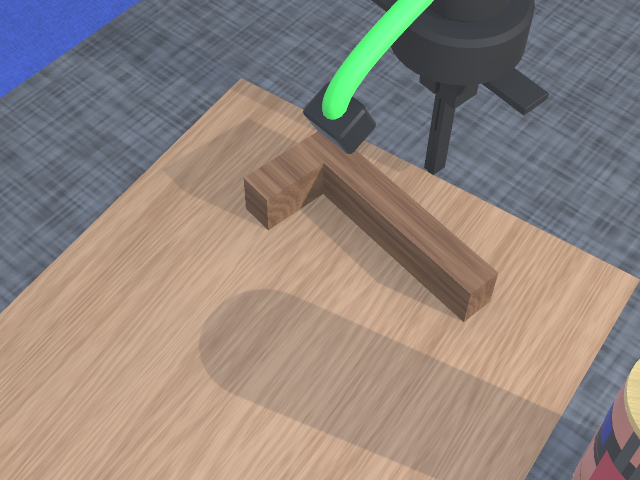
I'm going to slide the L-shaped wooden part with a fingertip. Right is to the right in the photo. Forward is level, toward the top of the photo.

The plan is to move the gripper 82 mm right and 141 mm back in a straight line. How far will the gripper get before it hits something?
All the way
